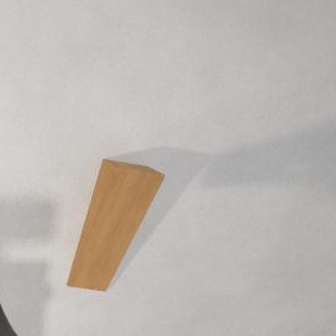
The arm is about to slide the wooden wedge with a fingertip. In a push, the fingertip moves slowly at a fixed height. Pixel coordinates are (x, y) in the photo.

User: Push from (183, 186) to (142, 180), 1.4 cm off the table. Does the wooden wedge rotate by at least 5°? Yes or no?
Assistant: Yes
